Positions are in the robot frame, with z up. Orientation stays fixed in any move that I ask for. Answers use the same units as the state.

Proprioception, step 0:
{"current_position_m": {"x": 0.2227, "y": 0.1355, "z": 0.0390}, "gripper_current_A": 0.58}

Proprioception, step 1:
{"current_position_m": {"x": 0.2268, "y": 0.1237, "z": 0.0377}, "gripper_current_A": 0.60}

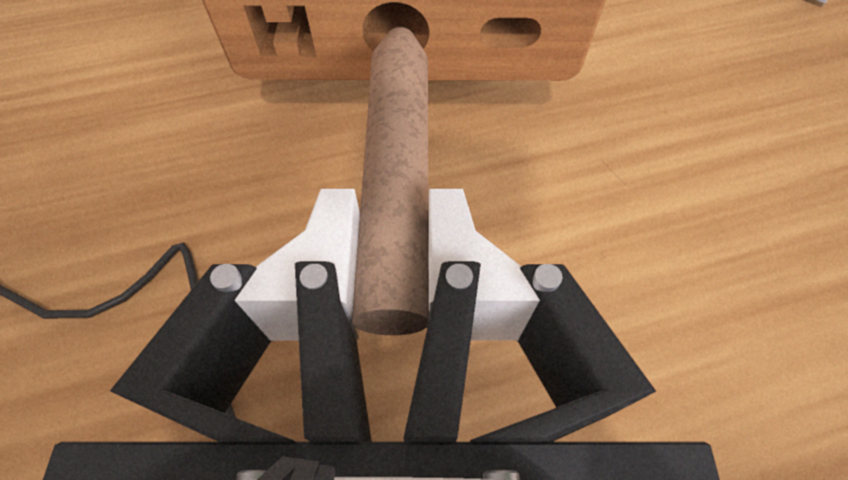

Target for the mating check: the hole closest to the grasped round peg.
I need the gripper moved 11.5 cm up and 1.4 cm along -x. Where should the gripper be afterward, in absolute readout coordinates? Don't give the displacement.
{"x": 0.2128, "y": 0.1237, "z": 0.1527}
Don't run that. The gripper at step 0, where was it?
{"x": 0.2227, "y": 0.1355, "z": 0.0390}
